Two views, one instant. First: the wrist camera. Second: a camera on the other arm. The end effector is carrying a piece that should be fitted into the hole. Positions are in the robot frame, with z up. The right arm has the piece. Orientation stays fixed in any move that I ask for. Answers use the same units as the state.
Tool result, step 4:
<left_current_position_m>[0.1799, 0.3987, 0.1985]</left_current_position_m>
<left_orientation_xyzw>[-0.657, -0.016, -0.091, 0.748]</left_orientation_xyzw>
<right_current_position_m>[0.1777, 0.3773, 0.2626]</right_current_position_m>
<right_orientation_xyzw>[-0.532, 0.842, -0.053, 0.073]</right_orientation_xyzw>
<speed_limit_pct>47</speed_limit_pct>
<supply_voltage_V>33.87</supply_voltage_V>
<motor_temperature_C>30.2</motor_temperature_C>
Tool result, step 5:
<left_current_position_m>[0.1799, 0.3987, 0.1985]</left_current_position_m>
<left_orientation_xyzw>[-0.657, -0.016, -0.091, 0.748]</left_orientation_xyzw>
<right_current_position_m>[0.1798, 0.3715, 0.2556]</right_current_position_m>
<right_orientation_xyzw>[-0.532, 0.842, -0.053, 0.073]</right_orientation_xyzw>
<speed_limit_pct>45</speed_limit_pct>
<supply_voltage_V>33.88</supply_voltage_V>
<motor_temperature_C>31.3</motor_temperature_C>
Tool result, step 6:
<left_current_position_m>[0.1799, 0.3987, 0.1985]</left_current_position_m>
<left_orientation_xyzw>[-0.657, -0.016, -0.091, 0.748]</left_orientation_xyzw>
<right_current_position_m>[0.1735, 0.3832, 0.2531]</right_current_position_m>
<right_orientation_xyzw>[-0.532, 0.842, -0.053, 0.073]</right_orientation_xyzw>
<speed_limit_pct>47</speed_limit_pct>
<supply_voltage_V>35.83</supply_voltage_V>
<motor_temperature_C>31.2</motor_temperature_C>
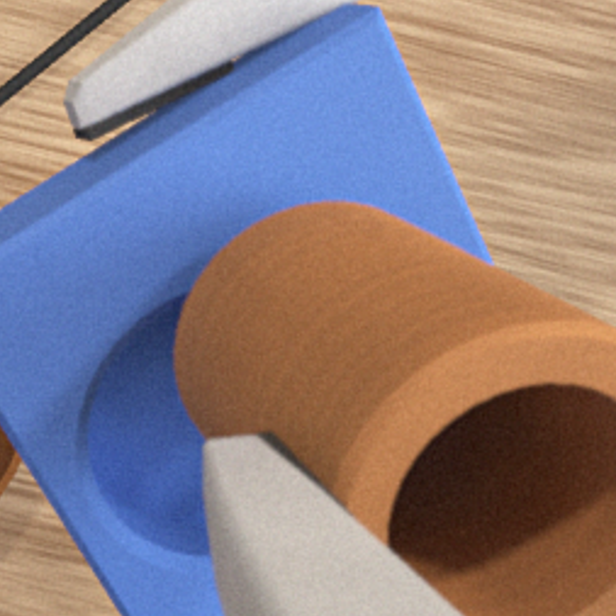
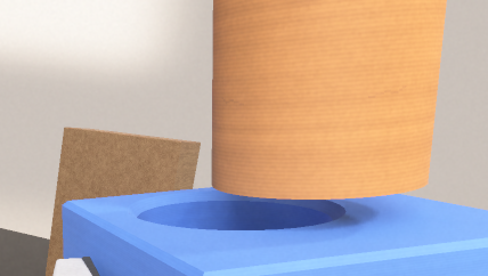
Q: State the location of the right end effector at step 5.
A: [0.1798, 0.3715, 0.2556]
